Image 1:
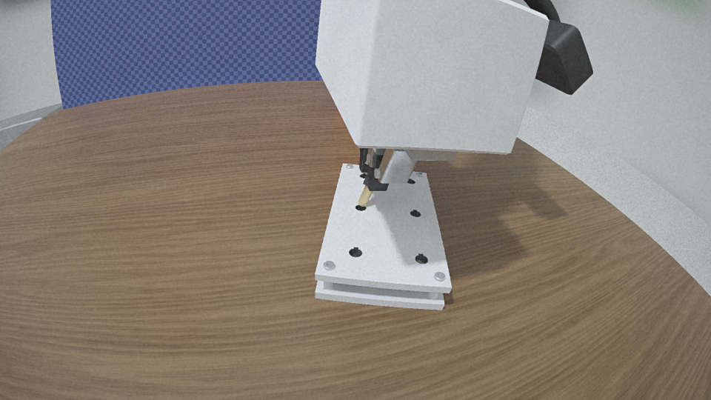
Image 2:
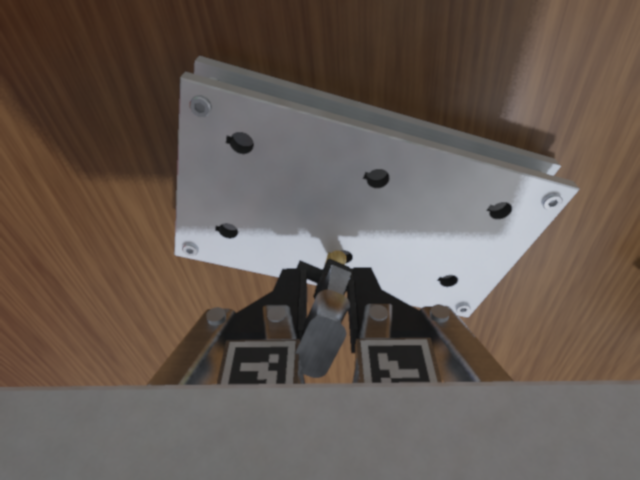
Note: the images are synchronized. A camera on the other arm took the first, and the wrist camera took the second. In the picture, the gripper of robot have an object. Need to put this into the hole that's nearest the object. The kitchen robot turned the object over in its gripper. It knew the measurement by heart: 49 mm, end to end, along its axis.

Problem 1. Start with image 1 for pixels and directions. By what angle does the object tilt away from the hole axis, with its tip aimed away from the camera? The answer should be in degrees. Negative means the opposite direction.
-11

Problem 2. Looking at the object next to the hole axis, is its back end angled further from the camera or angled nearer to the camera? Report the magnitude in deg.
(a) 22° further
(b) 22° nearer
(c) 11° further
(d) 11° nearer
c

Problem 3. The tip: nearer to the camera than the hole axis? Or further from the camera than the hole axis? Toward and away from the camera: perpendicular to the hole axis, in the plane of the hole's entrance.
further

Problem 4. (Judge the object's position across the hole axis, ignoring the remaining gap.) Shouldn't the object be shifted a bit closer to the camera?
Yes

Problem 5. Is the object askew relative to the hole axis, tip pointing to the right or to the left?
left

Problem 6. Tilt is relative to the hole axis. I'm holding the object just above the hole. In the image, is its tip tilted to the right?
No

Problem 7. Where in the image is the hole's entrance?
(360, 207)

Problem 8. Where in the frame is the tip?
(361, 204)

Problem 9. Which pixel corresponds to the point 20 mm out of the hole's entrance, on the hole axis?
(364, 177)

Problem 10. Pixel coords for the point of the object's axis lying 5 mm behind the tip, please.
(364, 197)

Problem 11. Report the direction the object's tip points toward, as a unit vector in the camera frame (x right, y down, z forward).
[-0.39, 0.85, 0.36]

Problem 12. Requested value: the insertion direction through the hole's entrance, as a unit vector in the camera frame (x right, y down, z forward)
[-0.08, 0.84, 0.54]

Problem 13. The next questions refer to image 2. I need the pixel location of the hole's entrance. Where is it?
(343, 257)

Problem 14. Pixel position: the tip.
(337, 257)

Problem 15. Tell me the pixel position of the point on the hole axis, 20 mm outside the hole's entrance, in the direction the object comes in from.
(343, 303)

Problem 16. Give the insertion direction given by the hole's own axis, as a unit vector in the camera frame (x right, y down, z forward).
[0.04, -0.66, 0.75]

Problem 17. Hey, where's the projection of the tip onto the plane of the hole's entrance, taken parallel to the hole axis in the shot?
(337, 255)

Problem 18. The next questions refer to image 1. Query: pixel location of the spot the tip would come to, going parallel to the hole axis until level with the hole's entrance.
(361, 205)
